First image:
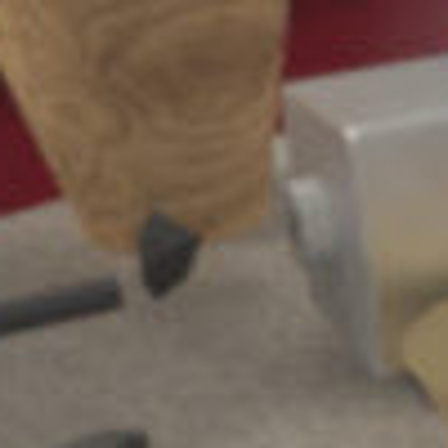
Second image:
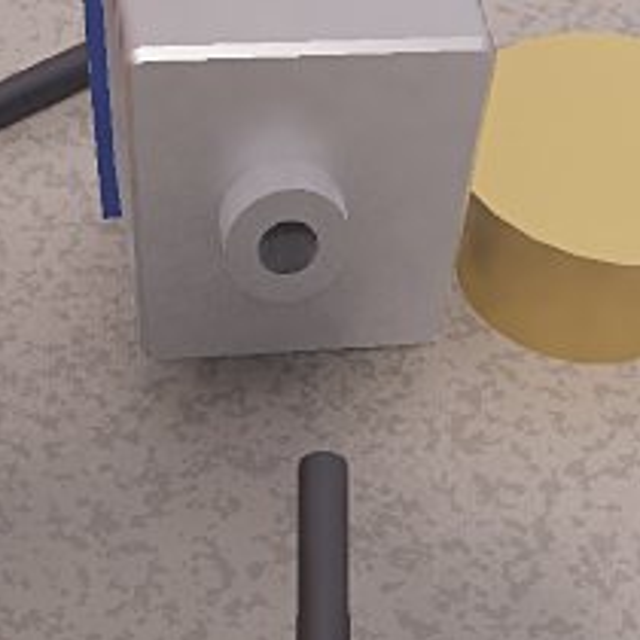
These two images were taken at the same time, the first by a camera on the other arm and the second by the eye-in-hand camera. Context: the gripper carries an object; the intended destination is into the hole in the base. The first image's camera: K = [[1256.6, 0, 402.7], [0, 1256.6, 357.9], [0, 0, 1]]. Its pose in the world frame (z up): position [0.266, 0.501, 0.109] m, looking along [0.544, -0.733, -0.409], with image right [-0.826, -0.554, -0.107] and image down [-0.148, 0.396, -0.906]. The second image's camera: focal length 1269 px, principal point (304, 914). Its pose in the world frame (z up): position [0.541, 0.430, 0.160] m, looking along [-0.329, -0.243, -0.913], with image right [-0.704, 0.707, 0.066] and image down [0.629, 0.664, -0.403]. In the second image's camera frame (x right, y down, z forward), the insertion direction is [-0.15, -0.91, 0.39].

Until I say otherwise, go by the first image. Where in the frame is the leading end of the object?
(119, 291)
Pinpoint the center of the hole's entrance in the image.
(293, 228)
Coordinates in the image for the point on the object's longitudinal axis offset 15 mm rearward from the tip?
(41, 309)
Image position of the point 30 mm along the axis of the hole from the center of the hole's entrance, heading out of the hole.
(143, 260)
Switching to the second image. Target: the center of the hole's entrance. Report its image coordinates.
(288, 248)
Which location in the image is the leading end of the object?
(323, 467)
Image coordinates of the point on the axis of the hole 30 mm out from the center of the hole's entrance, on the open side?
(321, 406)
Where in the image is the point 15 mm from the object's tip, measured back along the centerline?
(323, 561)
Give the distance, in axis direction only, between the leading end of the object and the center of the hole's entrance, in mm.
35.7
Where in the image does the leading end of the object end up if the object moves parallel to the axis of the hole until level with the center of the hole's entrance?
(284, 280)
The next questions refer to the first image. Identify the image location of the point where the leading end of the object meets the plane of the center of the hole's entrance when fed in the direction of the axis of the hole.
(297, 252)
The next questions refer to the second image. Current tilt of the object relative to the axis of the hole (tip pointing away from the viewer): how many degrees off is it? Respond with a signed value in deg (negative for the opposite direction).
-2
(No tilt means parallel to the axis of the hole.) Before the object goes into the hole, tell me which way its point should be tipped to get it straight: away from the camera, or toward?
Away
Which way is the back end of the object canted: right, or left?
It's canted left.
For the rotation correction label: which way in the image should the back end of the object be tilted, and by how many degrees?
Right, 10°
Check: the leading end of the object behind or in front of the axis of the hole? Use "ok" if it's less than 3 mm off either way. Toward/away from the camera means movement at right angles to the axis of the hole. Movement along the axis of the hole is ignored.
behind
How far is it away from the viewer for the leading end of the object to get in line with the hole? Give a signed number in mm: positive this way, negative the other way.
-5.1
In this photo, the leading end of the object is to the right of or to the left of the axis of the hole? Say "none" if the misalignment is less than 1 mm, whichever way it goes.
left
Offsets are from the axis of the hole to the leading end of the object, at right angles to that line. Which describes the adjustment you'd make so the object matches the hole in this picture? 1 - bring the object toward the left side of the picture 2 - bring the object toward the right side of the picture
2
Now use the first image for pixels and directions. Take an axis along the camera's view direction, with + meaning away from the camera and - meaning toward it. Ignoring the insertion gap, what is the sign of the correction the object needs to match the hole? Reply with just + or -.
-
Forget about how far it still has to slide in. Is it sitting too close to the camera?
No
